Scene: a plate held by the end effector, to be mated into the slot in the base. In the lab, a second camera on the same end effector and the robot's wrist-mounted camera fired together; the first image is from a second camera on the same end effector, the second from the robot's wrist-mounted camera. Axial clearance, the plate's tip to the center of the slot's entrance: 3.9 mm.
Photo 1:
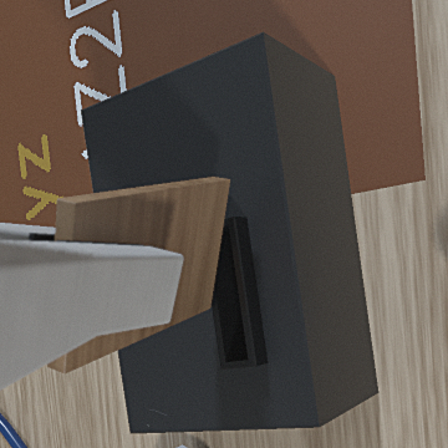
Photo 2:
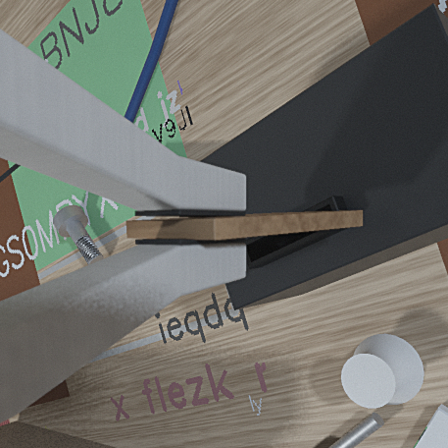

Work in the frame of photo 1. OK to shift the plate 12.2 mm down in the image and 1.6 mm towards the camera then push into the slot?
Not yet. Tilt the plate's rear end 8.4° up in the image, pivoting on its tip. Turn it 23.1° counterclockwise, as seen from its rear end. Then make that move, and guide it straight in.
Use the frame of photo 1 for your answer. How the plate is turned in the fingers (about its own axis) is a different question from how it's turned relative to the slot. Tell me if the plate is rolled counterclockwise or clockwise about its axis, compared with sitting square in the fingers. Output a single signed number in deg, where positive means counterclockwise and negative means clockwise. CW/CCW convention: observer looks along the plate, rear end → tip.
-0.2
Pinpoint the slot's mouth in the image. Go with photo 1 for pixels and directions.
(227, 294)
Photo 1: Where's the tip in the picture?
(212, 244)
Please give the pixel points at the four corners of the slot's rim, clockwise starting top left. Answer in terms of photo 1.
(206, 230), (228, 225), (248, 359), (225, 362)
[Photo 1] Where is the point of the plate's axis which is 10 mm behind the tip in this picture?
(191, 250)
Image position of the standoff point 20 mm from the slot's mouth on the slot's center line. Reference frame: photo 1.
(185, 299)
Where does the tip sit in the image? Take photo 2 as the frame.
(315, 218)
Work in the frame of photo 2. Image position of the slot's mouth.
(288, 234)
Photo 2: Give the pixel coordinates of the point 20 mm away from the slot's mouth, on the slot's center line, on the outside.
(253, 236)
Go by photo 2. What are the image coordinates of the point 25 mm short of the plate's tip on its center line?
(259, 222)
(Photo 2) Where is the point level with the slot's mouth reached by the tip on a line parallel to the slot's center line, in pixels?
(321, 218)
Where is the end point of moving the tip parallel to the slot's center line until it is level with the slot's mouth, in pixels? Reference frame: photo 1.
(220, 244)
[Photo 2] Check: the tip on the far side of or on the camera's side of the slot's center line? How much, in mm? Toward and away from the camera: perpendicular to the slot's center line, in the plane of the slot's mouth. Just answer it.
11.4 mm to the camera's side
